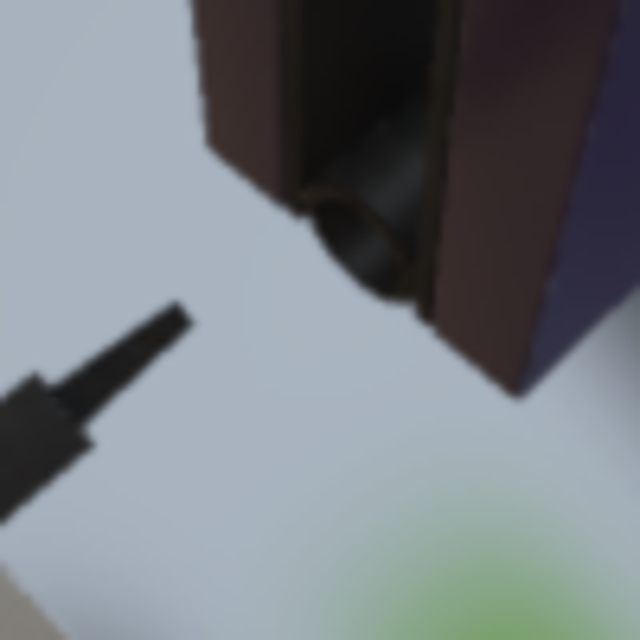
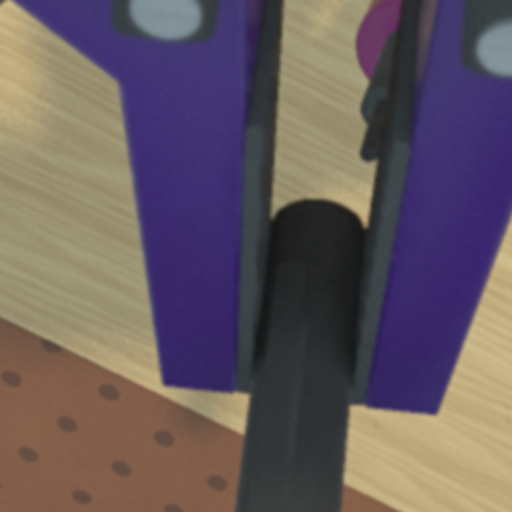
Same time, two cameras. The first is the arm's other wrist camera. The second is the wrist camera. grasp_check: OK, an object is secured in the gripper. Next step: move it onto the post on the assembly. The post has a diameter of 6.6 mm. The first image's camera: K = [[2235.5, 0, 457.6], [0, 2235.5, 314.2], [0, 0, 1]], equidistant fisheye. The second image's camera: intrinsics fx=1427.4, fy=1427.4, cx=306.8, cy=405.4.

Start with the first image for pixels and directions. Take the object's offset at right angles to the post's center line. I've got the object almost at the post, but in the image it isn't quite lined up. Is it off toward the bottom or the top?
bottom

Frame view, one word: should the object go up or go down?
up

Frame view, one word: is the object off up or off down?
down

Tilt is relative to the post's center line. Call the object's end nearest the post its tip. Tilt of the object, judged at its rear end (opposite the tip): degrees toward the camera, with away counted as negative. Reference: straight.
-20°

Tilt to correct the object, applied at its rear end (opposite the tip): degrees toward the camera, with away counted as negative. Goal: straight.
20°

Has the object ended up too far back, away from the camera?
Yes

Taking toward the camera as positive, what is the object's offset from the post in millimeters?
-2 mm
